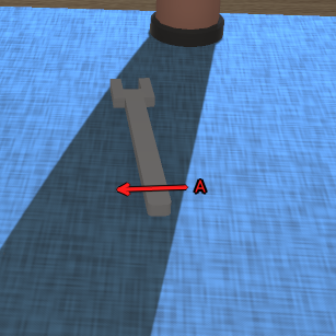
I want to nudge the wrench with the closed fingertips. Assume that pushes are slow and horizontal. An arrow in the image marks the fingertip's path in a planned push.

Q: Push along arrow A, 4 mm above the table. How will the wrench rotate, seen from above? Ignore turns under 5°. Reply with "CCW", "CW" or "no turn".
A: CW
